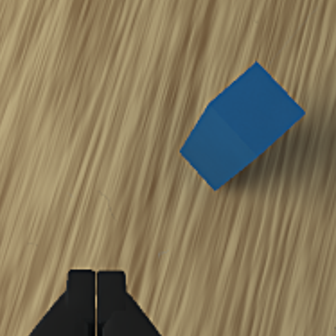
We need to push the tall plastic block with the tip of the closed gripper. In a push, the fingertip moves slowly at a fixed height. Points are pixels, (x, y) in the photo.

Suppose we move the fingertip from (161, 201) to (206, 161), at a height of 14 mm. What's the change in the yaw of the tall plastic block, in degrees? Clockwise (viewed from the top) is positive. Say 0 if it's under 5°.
0
